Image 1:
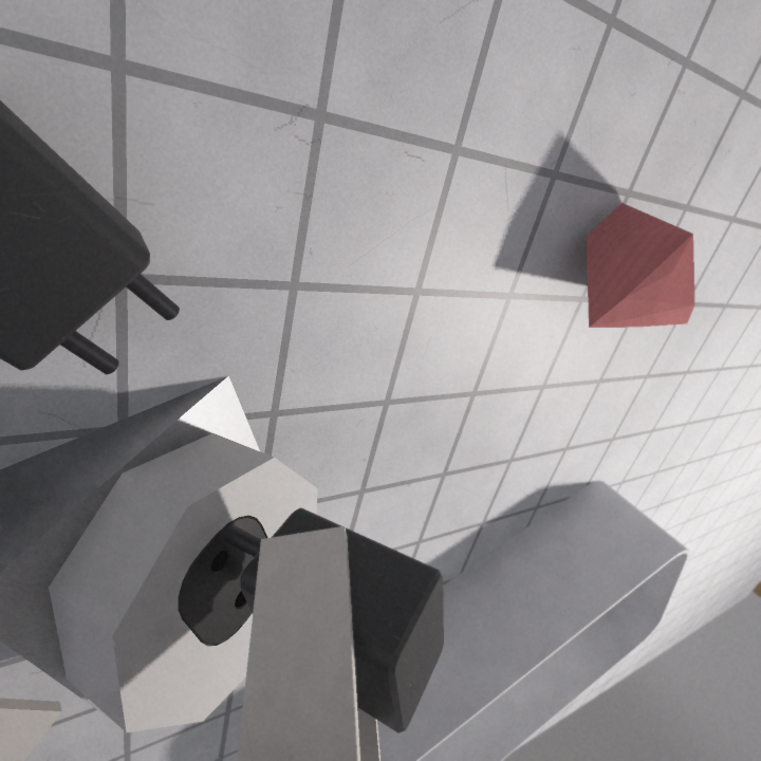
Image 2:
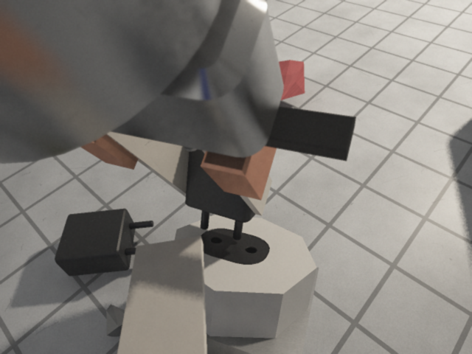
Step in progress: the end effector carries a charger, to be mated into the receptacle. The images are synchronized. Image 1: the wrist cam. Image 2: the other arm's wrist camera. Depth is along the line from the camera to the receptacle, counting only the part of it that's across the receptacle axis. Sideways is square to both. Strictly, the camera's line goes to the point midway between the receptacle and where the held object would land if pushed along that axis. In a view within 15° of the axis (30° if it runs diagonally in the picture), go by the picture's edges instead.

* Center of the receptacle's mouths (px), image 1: (232, 580)
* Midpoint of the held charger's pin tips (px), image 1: (238, 554)
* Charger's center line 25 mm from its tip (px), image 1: (315, 596)
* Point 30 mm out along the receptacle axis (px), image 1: (322, 632)
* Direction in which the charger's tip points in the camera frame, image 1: [-0.86, -0.24, 0.44]
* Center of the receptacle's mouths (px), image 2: (233, 244)
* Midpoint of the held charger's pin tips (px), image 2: (220, 233)
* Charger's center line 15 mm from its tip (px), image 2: (223, 207)
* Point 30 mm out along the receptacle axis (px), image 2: (239, 190)
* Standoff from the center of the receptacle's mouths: 2.4 mm
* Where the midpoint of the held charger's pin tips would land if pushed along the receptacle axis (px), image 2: (219, 237)
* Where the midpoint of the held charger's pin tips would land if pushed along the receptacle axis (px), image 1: (231, 551)
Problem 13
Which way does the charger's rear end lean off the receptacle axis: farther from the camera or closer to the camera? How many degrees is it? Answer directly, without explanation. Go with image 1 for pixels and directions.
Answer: 1° farther
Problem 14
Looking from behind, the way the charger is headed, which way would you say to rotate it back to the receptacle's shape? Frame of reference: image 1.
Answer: Counterclockwise.
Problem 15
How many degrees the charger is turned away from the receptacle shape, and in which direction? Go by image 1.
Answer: 3° clockwise
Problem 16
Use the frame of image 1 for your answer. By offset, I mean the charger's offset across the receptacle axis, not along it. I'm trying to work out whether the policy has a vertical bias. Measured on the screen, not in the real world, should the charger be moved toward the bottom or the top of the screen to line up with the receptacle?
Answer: Bottom
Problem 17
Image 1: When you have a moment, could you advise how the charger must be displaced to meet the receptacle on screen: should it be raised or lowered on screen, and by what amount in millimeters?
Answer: Lowered, 6.1 mm
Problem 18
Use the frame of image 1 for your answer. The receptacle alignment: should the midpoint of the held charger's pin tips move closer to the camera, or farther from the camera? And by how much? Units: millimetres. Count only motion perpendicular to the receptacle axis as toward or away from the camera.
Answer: 7.6 mm farther
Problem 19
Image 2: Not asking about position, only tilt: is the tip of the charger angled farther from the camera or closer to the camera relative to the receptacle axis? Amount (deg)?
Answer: 0°
